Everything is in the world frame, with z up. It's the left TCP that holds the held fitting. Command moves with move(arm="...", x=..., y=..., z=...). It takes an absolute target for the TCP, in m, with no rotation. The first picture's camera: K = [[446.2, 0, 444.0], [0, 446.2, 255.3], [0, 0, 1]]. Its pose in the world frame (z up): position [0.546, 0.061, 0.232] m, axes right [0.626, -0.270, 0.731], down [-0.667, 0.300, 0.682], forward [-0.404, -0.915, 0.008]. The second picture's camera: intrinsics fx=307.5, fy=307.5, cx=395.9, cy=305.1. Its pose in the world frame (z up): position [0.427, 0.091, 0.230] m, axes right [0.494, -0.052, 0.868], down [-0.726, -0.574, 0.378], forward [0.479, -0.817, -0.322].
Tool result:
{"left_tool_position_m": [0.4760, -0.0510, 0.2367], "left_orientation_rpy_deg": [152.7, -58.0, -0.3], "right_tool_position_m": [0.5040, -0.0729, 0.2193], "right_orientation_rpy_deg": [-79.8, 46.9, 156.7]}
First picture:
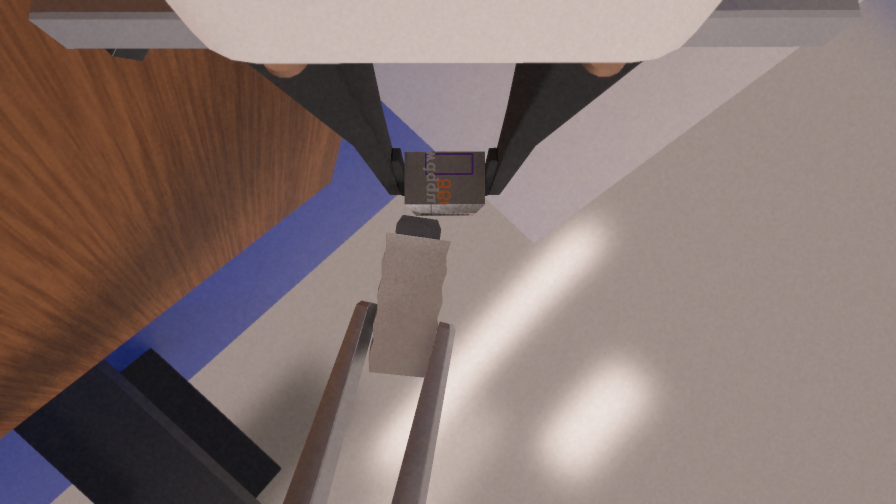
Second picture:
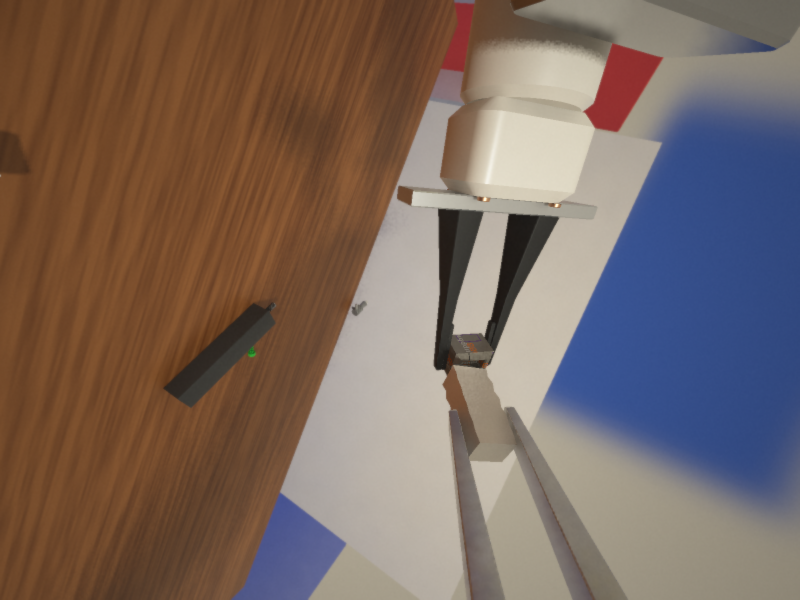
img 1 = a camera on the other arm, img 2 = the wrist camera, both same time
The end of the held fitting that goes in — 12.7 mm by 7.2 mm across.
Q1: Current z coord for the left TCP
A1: 0.2367
